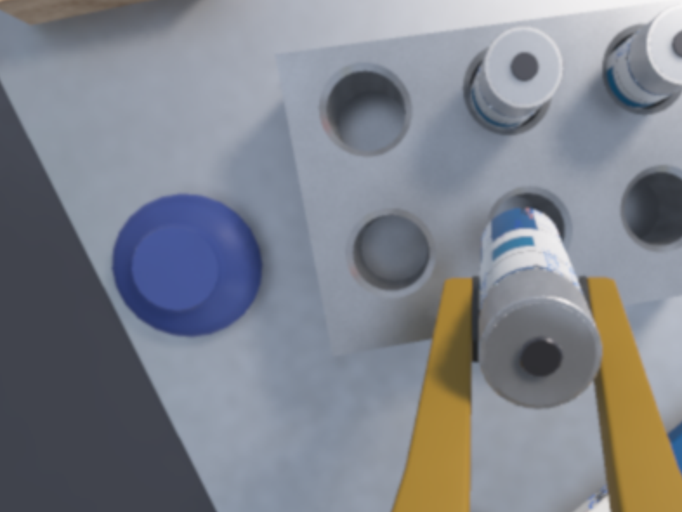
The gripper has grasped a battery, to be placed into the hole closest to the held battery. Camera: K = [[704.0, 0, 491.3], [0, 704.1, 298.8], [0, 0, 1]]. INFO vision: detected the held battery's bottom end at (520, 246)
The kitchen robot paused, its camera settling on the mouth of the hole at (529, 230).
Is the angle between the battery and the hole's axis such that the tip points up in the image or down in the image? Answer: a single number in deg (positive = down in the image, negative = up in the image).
-12.8
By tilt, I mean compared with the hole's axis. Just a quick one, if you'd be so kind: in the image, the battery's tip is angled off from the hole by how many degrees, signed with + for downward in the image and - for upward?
-12.8°
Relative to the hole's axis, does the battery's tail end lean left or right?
left
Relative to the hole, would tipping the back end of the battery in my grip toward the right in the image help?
Yes
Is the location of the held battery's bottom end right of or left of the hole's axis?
left
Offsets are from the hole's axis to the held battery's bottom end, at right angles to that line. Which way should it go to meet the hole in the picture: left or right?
Right
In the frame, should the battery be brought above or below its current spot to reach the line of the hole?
Above
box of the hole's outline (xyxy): [491, 192, 566, 268]
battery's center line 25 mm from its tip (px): (525, 275)
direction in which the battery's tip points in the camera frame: [-0.01, -0.33, 0.94]
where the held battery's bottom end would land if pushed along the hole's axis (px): (503, 241)
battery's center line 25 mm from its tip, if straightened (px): (536, 251)
